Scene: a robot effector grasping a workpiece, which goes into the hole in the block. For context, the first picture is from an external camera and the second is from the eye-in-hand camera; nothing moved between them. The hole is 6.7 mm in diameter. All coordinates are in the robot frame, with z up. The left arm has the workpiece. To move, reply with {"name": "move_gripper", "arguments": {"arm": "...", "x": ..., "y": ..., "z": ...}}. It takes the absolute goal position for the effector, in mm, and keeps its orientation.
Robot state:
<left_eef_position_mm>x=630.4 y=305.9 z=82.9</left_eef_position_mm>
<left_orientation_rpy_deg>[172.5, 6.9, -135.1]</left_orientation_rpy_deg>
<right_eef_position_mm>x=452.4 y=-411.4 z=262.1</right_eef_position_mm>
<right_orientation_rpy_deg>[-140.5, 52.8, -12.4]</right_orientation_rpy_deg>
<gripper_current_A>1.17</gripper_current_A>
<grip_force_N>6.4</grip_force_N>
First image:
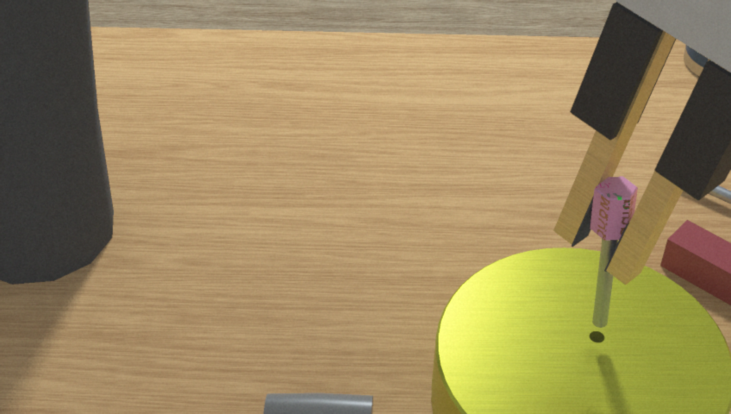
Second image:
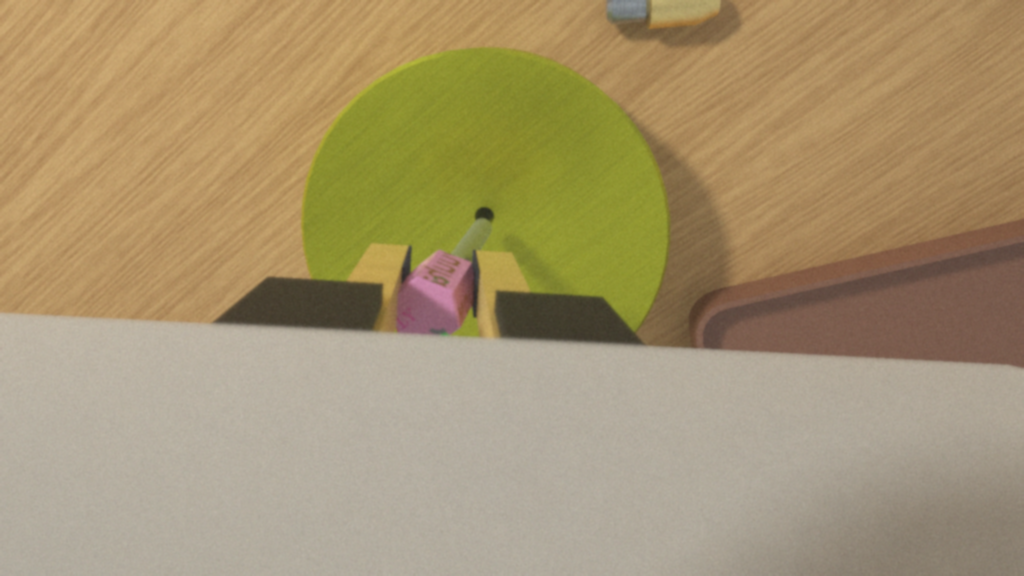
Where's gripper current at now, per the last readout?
1.17 A
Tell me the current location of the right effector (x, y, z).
x=452.4 y=-411.4 z=262.1
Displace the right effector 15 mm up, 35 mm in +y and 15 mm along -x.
{"name": "move_gripper", "arguments": {"arm": "right", "x": 437.4, "y": -376.4, "z": 277.1}}
